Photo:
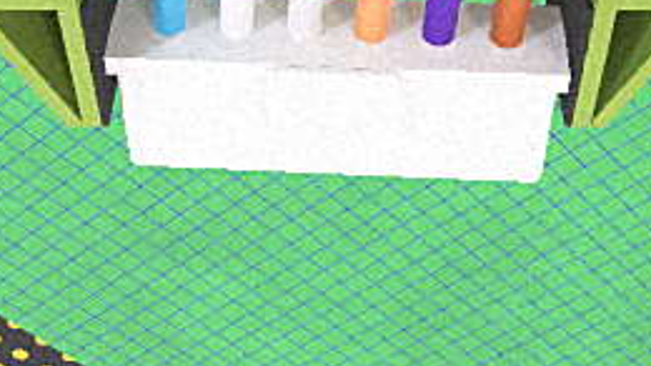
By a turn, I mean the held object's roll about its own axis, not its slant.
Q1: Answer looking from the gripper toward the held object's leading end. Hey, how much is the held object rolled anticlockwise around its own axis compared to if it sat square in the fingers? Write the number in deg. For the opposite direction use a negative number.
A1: -3
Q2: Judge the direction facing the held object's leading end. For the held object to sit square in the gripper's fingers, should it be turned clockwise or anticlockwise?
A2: clockwise
